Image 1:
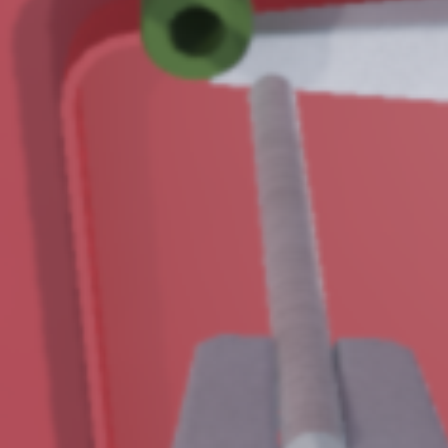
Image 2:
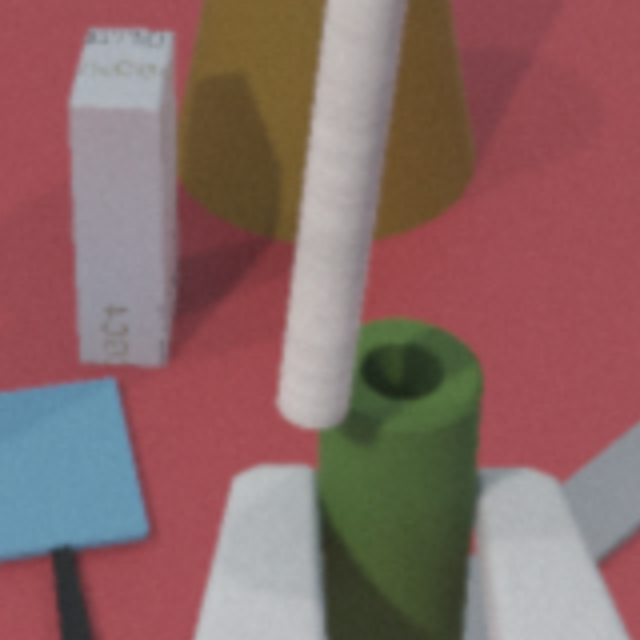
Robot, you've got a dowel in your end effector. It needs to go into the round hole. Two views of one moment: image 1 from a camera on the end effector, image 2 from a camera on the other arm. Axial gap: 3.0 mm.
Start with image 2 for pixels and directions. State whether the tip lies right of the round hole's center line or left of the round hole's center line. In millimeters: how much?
5.8 mm left
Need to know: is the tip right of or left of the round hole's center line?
left
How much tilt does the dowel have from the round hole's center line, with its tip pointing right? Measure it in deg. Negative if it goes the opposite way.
-5
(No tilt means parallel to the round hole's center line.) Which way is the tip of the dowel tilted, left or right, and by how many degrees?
Left, 5 degrees
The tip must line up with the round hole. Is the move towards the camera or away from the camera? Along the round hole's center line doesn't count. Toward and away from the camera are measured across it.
away
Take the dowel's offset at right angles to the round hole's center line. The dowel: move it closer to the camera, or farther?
Farther
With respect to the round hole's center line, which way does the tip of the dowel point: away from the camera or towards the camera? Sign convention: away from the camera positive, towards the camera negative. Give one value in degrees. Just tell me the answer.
1
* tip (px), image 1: x=271, y=95
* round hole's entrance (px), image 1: x=196, y=32
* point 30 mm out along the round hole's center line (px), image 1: x=198, y=197
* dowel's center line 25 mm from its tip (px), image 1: x=286, y=217
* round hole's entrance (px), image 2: x=401, y=369
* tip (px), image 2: x=312, y=403
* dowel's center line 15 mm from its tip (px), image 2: x=337, y=222
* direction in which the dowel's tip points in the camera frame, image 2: [-0.08, 0.87, 0.48]
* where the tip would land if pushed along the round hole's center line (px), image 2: x=311, y=437
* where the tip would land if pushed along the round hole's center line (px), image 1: x=270, y=80
